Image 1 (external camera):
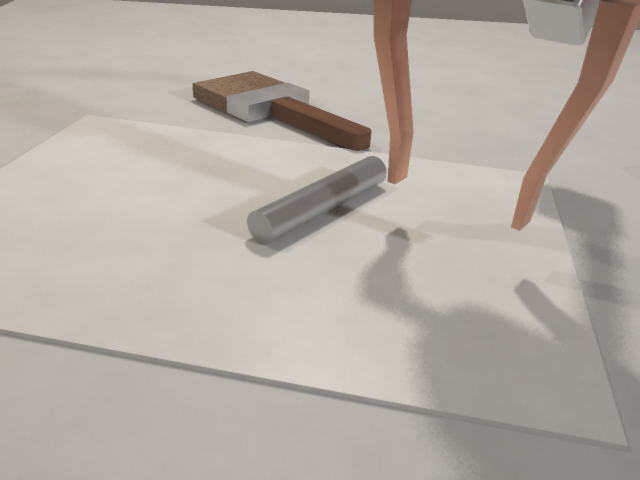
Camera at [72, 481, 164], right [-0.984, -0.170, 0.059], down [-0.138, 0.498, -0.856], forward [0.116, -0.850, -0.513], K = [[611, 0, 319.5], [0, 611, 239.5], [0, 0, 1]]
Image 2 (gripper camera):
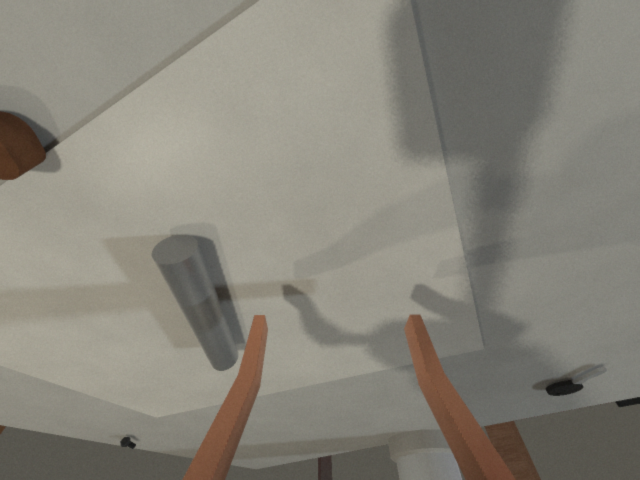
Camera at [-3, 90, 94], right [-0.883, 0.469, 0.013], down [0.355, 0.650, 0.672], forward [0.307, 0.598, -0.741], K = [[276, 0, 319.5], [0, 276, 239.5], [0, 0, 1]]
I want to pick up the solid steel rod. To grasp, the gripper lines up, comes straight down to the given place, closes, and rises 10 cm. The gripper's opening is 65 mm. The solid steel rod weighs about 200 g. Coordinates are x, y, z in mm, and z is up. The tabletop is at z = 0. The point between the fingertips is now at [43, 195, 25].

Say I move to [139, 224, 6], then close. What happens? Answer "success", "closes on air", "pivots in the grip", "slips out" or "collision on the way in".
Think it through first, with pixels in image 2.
Open fingertips: [179, 354] and [274, 353]
Their height above the table: 6 mm
Way in: clear.
The fingers overlap it by 12 mm from their tips.
Width at the pads: 17 mm
Once gripped, the pads press on it head-on.
Weight: about 200 g
Center of mass: [205, 314], 50 mm horizontally from the middle of where it's gripped
The pads can hold that.
Answer: success
